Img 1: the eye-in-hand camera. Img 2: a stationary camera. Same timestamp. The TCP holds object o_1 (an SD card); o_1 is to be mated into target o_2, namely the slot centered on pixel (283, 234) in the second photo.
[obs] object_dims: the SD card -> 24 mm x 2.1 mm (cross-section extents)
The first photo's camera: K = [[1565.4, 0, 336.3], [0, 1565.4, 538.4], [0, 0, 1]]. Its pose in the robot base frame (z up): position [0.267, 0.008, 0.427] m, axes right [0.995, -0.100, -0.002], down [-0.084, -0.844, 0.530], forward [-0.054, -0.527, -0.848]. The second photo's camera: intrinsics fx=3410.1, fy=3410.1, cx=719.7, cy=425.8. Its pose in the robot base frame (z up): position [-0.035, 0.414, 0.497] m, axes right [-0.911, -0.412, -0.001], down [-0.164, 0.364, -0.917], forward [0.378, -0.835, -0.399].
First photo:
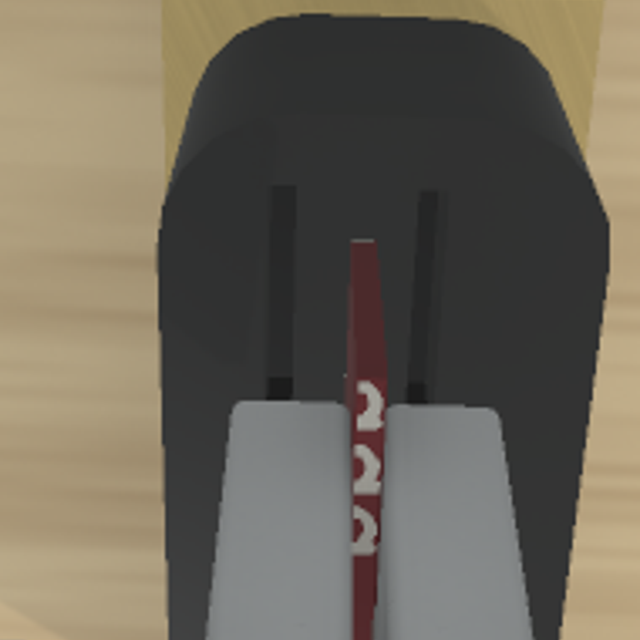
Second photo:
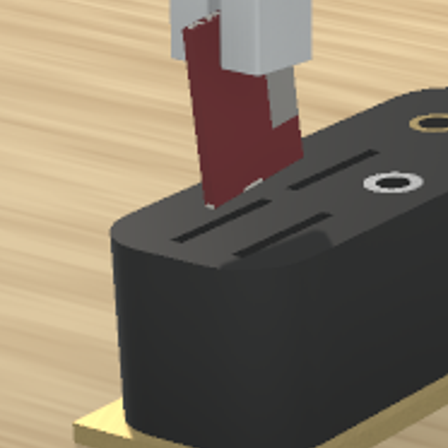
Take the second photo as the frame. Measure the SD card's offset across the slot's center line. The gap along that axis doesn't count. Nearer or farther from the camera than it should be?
farther

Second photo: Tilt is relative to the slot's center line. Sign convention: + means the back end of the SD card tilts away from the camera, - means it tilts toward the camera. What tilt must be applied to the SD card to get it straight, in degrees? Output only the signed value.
+4

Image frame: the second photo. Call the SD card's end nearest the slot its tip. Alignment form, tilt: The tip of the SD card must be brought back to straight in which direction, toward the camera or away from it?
The tip must be brought back 4° toward the camera.

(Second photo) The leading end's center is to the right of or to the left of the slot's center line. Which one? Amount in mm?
Left, 4.2 mm

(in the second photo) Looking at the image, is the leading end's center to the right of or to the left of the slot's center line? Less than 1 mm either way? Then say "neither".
Left
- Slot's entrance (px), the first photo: (279, 317)
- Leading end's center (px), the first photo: (358, 375)
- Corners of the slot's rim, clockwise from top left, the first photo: (265, 185), (296, 186), (291, 438), (263, 437)
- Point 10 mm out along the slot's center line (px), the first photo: (275, 366)
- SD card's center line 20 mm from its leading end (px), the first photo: (361, 470)
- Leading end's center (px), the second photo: (255, 182)
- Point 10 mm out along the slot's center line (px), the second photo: (280, 178)
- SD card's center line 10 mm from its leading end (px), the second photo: (248, 127)
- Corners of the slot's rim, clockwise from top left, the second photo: (230, 254), (322, 212), (334, 214), (243, 257)
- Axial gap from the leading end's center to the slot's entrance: 7.4 mm
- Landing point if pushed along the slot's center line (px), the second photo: (257, 223)
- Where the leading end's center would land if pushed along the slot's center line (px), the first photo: (357, 339)

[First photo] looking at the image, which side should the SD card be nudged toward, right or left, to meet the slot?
left

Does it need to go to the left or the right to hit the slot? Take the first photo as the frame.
left

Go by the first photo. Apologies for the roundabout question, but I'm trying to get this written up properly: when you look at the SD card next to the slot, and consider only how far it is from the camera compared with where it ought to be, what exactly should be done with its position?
Move it closer to the camera

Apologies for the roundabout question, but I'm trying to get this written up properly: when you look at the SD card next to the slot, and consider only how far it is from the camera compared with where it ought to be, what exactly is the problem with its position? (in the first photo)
It's too far from the camera
